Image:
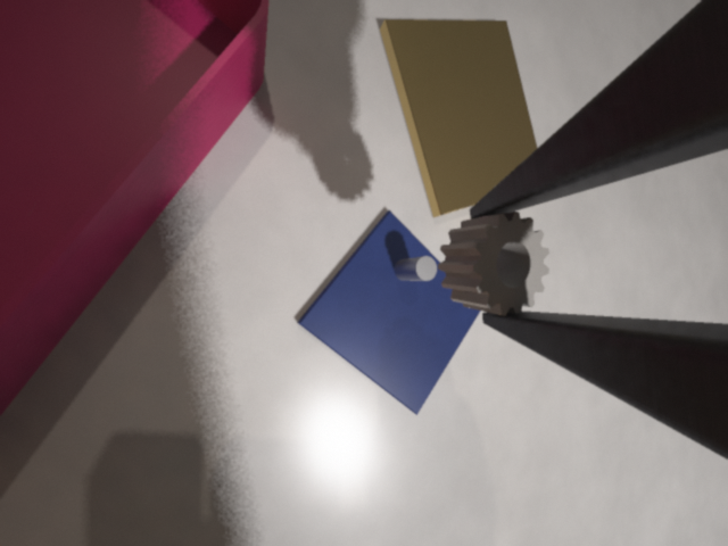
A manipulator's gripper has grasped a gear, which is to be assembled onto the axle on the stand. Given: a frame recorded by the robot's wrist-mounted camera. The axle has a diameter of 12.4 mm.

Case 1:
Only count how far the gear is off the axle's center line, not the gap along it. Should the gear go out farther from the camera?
Yes
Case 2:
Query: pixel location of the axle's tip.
(426, 268)
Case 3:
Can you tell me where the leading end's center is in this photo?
(474, 263)
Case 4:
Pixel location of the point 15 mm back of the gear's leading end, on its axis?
(512, 264)
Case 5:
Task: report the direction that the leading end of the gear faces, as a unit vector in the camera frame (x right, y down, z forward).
[-0.38, -0.05, 0.93]
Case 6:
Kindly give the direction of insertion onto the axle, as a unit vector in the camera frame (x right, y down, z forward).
[-0.37, 0.02, 0.93]
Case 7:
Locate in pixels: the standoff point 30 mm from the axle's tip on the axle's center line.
(469, 265)
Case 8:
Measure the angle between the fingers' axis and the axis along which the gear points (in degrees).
6.1 deg
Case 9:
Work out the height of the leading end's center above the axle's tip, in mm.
45 mm
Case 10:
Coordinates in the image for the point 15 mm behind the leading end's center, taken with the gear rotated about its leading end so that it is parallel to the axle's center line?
(512, 260)
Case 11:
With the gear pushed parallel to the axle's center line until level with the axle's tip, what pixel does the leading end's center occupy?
(406, 268)
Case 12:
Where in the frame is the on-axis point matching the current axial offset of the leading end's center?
(500, 263)
